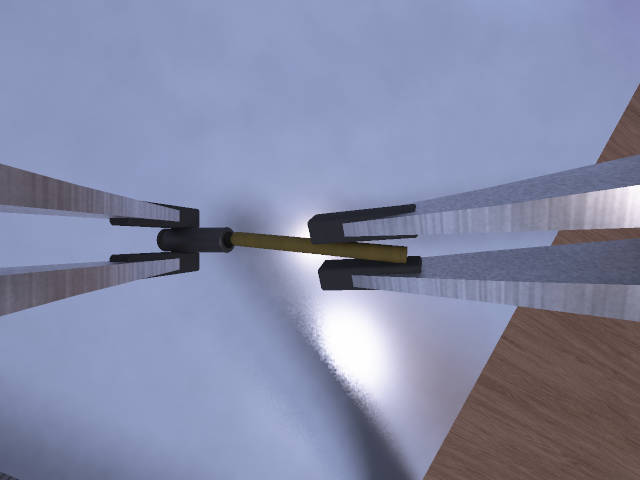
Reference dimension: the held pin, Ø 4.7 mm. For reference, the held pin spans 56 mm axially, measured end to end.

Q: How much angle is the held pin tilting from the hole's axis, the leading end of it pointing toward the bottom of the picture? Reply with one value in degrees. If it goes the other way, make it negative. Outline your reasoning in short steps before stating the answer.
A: Leading end at (231, 238)
50 mm back along its center line: (383, 252)
If it were straight, that would be at (383, 237)
The difference has a component of 15.0 px toward the bottom of the picture
At about 3.59 px/mm, that's 15.0 / 3.59 = 4.2 mm
Its rear end leans asin(4.2 / 50) = 5° that way, so its leading end points toward the top of the picture
Final answer: -5
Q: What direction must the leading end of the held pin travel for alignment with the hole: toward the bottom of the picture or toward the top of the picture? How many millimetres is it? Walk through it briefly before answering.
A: Leading end at (231, 238), hole at (228, 239)
Gap along the axis ≈ 0.2 mm
Pushed straight in, it lands at (231, 238)
Its miss has a component of 1.7 px toward the top of the picture
Scale that way ≈ 3.01 px/mm
Offset = 1.7 / 3.01 = 0.6 mm
Final answer: 0.6 mm down
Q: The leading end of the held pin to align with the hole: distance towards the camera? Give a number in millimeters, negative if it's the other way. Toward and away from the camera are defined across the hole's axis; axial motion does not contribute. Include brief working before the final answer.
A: Leading end at (231, 238), hole at (228, 239)
Gap along the axis ≈ 0.2 mm
Pushed straight in, it lands at (231, 238)
Its miss has a component of 2.6 px further from the camera
Scale that way ≈ 1.9 px/mm
Offset = 2.6 / 1.9 = 1.4 mm
Final answer: 1.4
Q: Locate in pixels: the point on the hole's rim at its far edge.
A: (233, 239)
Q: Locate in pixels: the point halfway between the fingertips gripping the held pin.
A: (318, 252)
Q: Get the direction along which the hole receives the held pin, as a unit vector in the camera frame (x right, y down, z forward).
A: [-0.94, 0.00, 0.35]
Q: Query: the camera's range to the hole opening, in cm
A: 10.3 cm
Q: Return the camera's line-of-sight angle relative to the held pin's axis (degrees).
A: 55
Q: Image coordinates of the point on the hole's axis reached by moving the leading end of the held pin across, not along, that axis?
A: (229, 239)
